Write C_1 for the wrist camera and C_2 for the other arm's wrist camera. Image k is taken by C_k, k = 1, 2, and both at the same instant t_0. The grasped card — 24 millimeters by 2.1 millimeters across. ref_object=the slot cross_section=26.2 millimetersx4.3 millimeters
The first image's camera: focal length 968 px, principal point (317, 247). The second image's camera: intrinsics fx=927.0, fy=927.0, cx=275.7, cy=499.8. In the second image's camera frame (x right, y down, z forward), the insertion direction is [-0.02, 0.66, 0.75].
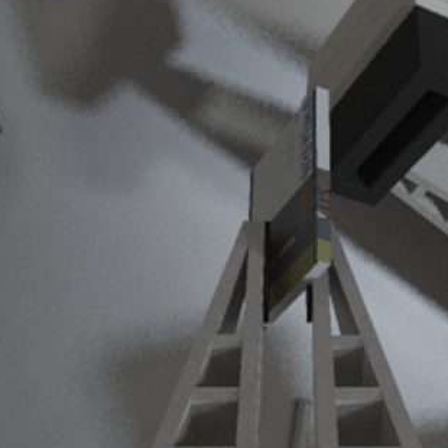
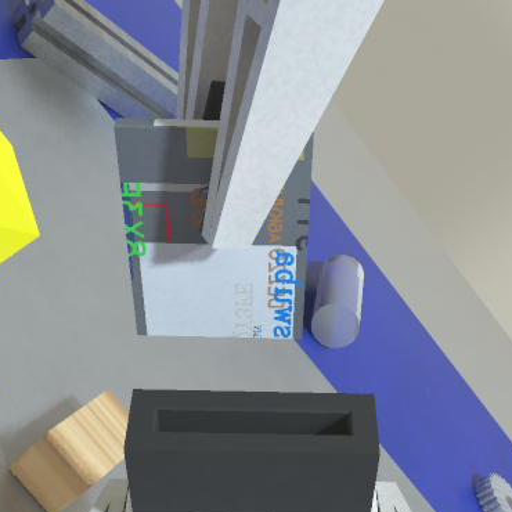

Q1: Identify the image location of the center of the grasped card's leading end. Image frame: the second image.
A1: (220, 333)
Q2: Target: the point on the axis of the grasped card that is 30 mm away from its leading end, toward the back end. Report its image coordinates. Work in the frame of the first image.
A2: (284, 291)
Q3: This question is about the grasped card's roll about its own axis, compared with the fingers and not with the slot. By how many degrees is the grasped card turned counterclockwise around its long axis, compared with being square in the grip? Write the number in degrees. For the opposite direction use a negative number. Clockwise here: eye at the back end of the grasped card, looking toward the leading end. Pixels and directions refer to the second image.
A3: -26
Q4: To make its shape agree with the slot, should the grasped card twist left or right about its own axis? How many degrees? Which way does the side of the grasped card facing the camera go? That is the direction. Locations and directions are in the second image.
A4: 0 degrees
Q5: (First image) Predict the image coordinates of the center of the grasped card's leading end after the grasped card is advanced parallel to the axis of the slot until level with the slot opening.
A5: (287, 129)
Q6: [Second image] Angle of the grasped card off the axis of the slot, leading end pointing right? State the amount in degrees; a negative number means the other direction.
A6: 0
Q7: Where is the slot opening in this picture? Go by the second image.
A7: (253, 420)
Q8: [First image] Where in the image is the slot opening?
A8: (395, 143)
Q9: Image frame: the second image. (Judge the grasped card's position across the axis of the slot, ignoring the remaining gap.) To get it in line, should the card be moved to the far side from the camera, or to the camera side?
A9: To the camera side, 17.6 mm.
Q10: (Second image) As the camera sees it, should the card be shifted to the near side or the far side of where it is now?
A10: the near side
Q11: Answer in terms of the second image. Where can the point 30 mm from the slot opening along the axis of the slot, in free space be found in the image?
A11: (254, 224)
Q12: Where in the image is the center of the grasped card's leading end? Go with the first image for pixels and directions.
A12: (287, 133)
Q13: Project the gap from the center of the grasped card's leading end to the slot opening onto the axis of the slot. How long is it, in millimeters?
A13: 0.9 mm
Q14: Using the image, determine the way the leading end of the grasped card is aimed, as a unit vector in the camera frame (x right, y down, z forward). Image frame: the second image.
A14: [-0.02, 0.65, 0.76]
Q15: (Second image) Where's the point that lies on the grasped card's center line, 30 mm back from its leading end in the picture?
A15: (214, 139)
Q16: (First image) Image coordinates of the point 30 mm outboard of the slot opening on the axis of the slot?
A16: (404, 299)
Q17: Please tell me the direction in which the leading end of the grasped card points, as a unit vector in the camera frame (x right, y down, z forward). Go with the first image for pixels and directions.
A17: [-0.01, -0.83, 0.56]
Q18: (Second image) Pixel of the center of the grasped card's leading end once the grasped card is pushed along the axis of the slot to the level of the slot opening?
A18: (220, 338)
